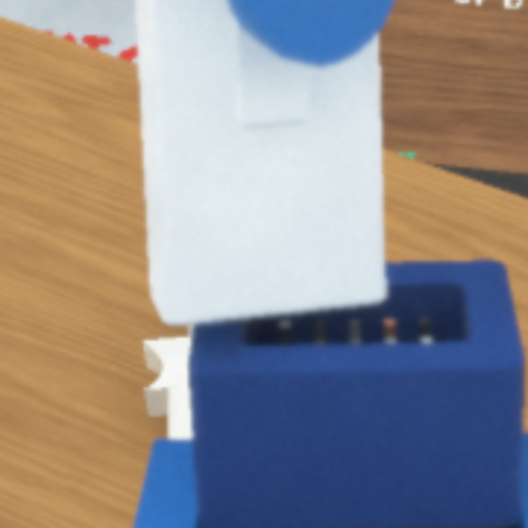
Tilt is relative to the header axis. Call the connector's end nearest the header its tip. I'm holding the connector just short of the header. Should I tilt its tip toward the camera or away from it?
Away from the camera.
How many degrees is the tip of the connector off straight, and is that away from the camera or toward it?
13°, toward the camera
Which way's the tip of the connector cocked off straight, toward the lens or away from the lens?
Toward
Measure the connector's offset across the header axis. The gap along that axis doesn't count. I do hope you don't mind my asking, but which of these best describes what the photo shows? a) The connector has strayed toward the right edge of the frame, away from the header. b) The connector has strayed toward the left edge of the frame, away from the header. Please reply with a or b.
b
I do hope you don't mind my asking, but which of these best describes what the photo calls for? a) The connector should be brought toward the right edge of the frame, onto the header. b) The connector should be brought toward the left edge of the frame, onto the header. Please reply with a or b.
a
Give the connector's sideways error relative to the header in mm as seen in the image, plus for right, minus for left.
-6.1 mm
